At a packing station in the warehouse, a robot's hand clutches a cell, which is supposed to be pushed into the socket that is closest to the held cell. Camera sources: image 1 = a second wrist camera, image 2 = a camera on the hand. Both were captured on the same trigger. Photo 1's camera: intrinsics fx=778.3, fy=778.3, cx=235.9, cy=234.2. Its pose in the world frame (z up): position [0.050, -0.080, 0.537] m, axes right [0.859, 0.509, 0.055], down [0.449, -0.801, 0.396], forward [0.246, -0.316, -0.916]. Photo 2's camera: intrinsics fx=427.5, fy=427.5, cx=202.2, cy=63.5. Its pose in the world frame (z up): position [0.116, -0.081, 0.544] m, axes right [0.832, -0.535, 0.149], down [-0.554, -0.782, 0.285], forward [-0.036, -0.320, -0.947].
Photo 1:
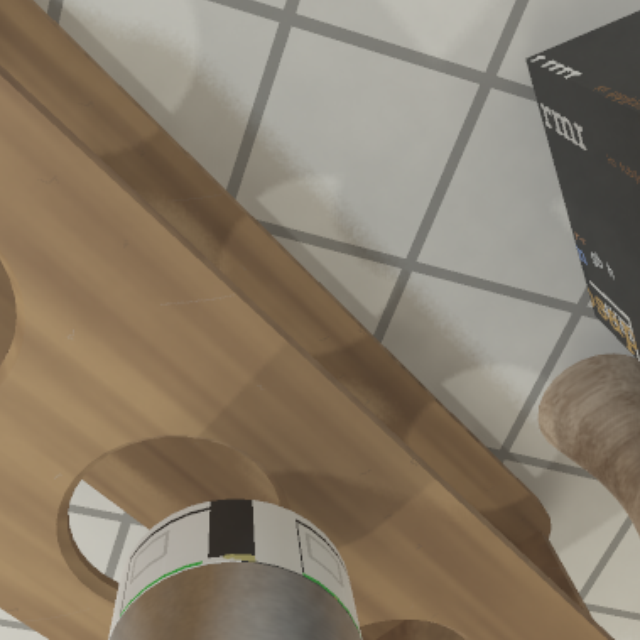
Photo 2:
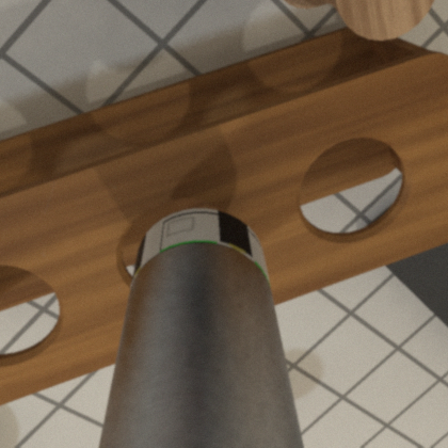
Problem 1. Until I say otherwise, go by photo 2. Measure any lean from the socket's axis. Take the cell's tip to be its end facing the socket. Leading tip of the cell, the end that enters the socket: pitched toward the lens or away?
Away

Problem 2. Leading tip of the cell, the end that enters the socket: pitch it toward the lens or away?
Toward the lens

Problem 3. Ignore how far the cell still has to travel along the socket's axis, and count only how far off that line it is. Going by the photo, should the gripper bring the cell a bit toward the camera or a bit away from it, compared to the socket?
A bit away from the camera, 6 mm.

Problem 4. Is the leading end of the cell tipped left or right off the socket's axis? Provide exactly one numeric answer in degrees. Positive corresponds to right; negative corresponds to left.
8

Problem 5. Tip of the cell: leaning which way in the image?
Right
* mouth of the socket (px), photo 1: (175, 530)
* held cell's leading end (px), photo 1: (234, 597)
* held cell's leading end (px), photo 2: (200, 262)
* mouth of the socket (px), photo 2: (180, 253)
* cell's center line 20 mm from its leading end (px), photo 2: (200, 352)
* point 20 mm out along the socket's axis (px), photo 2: (191, 328)
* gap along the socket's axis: 10 mm
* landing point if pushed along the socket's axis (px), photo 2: (193, 229)
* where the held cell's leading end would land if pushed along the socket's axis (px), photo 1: (230, 528)
